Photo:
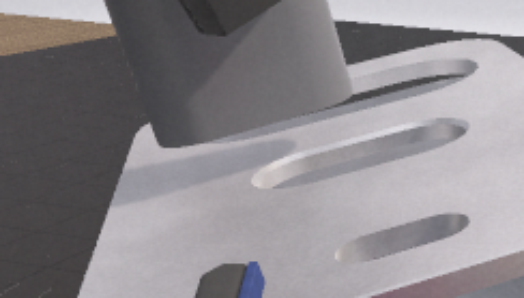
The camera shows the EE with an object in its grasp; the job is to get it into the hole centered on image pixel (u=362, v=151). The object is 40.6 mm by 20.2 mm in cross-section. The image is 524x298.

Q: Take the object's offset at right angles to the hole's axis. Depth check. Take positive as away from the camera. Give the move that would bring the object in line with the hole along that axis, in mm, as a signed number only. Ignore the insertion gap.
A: -15.1

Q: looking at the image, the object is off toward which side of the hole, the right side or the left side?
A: the left side

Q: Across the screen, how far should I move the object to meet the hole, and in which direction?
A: 17.7 mm to the right

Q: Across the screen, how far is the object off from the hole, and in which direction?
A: 17.7 mm to the left
